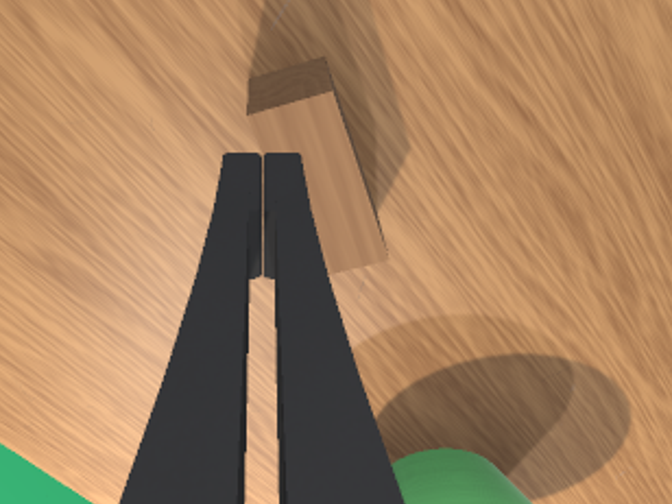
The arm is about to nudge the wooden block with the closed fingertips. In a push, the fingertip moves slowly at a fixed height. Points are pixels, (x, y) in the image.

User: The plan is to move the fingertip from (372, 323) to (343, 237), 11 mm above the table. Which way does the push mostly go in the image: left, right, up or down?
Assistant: up

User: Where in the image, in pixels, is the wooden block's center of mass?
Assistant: (319, 170)

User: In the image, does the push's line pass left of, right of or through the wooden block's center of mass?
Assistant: Through it

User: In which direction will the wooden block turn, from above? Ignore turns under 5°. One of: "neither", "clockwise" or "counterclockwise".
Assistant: neither
